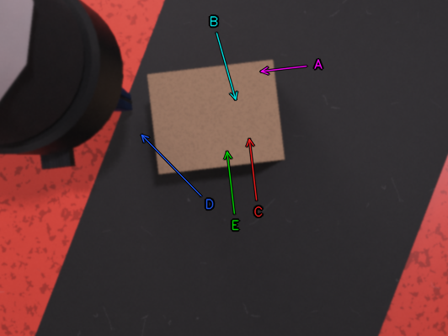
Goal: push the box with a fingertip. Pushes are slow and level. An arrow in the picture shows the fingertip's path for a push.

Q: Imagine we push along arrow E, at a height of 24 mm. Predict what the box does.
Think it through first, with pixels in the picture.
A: The push goes from (234, 213) to (227, 151).
In the picture, it goes mostly up.
The center of mass is at (223, 121).
The push's line passes through the center of mass.
Pushing up, through the center of mass, slides it with almost no turn.
Answer: It slides along with almost no turn.
